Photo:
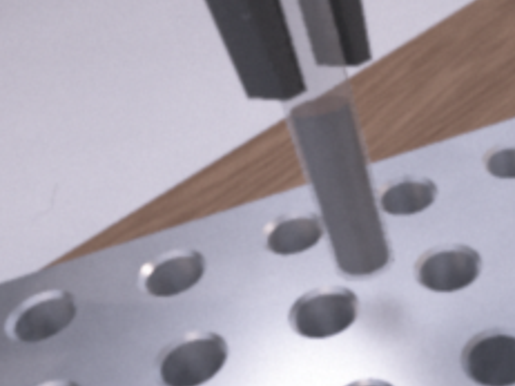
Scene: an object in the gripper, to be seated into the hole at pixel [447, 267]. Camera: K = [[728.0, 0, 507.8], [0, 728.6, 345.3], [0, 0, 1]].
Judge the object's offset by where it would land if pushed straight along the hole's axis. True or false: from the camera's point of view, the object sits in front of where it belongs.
True
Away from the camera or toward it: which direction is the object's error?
Toward the camera.
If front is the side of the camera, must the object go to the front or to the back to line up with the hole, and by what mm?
To the back, 3 mm.
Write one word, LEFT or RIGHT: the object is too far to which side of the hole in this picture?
LEFT
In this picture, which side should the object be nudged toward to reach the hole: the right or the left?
It should be nudged toward the right.
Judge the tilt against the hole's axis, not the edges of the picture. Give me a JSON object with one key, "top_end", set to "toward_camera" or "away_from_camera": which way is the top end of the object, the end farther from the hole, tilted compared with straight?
{"top_end": "away_from_camera"}
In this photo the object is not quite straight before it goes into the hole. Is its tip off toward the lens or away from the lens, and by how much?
Toward the lens, 15°
